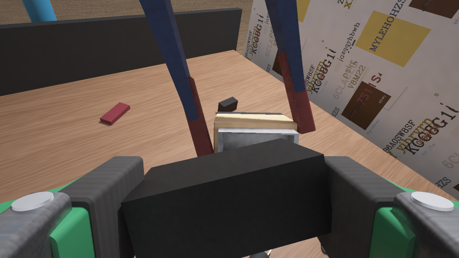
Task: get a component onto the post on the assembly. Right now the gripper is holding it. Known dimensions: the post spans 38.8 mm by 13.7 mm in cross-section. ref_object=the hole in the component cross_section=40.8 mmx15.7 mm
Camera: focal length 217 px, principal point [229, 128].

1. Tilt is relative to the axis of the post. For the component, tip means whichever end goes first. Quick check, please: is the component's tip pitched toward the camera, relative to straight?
No

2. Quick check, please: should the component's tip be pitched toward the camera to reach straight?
Yes

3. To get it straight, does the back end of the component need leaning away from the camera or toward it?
Away from the camera

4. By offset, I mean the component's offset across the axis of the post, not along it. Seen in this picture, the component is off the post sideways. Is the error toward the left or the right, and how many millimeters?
Toward the left, 15.7 mm

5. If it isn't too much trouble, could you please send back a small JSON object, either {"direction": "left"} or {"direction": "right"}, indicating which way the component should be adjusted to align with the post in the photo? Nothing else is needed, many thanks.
{"direction": "right"}

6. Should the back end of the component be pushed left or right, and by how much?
Left, 8°

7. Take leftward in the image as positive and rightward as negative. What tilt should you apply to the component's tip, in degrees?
-8°

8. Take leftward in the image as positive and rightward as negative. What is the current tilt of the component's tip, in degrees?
8°

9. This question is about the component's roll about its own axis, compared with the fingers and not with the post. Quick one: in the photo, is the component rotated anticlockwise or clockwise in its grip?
It's rotated anticlockwise in its grip.

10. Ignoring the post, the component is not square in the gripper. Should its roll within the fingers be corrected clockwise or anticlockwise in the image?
Clockwise

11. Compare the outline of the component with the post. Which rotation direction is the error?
Counterclockwise
